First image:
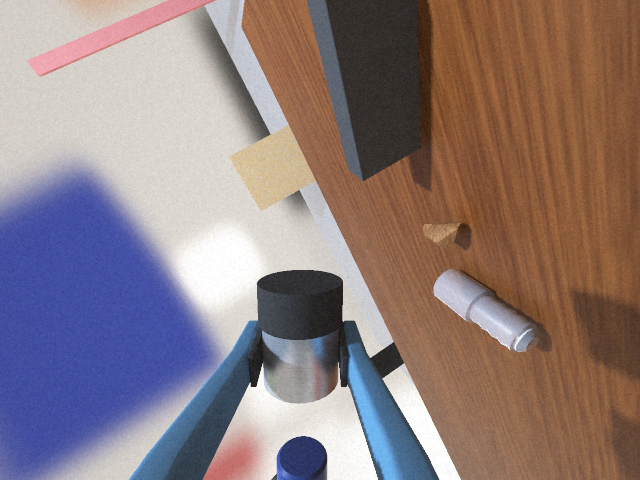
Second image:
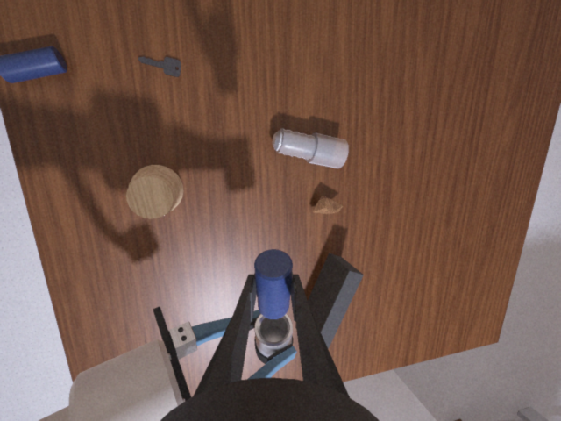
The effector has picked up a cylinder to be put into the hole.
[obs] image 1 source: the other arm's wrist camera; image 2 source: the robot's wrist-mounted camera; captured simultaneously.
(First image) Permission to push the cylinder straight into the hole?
Yes. It's lined up and straight, so push it straight in.
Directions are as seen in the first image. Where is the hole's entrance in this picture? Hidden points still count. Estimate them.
(301, 377)
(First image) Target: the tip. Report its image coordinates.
(302, 454)
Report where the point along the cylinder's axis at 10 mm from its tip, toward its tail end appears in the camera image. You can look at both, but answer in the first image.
(302, 473)
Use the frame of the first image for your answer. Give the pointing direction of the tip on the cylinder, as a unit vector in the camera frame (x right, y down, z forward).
[0.00, -0.99, -0.15]
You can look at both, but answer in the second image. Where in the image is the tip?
(273, 305)
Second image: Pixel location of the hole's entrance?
(273, 326)
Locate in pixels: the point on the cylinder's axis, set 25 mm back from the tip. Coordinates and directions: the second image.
(273, 287)
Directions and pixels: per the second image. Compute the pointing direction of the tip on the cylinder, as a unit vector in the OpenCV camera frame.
[-0.02, 0.69, 0.72]
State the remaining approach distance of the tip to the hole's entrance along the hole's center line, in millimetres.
38.9 mm
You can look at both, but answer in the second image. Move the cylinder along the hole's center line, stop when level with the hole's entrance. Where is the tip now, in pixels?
(273, 327)
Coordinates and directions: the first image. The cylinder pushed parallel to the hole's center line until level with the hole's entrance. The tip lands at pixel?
(301, 377)
